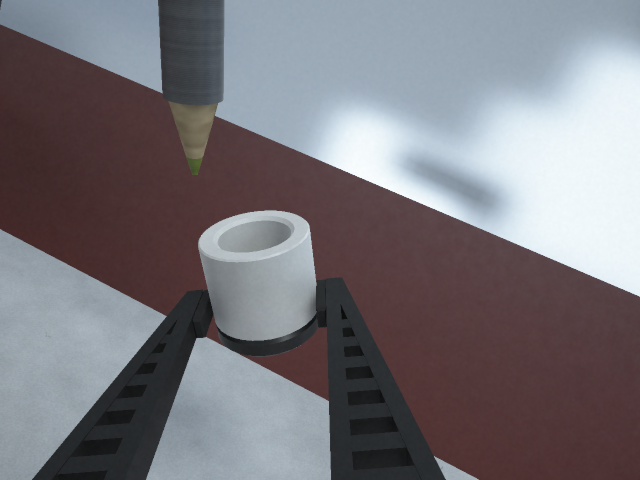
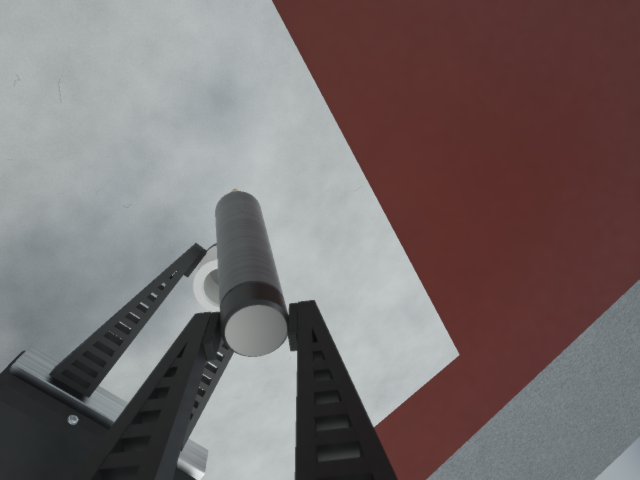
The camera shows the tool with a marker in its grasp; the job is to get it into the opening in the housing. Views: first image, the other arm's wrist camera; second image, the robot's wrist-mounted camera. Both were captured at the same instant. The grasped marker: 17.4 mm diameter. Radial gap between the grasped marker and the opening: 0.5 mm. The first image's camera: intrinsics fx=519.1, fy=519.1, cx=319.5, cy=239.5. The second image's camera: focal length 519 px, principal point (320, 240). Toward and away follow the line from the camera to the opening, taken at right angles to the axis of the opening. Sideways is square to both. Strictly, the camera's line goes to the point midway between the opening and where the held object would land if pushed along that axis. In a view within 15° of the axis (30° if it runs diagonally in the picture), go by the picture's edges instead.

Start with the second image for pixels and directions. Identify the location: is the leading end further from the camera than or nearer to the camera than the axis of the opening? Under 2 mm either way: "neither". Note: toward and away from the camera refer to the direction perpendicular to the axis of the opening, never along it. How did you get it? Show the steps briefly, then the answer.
The second image: leading end at (235, 190), opening at (223, 287)
The first image: leading end at (194, 174), opening at (253, 232)
Let g be the gap along the axis, d the offset away from the second image's camera, and s the offset to the right in the second image
s ≈ -8.3 mm
In the second image it looks -40.2 mm out along the axis: 0.4 g + 0.92 d + 0.04 s = -40.2
In the first image it looks 21.3 mm out along the axis: 0.91 g - 0.42 d + 0.06 s = 21.3
Solving: g = 3.3 mm, d = -44.8 mm
Final answer: Nearer
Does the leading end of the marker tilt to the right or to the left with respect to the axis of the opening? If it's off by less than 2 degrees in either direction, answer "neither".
Left
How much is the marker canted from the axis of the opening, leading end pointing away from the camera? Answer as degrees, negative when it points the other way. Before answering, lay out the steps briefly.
Leading end at (235, 190)
50 mm back along its center line: (242, 242)
If it were straight, that would be at (221, 222)
The difference has a component of 13.5 px further from the camera
At about 2.88 px/mm, that's 13.5 / 2.88 = 4.7 mm
Its rear end leans asin(4.7 / 50) = 5° that way, so its leading end points nearer to the camera
Final answer: -5
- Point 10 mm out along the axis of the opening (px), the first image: (247, 195)
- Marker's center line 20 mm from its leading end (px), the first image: (193, 111)
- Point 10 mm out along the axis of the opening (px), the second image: (221, 296)
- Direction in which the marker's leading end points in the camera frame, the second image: [-0.20, -0.43, 0.88]
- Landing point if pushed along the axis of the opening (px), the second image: (235, 188)
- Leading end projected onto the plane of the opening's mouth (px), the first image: (197, 184)
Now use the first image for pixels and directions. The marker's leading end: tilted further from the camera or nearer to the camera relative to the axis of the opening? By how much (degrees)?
4 degrees further
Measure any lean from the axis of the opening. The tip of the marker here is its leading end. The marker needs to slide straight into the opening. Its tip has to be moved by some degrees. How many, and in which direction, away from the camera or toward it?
4 degrees, toward the camera.
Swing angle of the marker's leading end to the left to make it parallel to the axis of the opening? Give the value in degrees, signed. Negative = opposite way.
-10
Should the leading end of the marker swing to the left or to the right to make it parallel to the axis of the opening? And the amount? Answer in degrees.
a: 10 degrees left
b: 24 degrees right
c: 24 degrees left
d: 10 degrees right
d
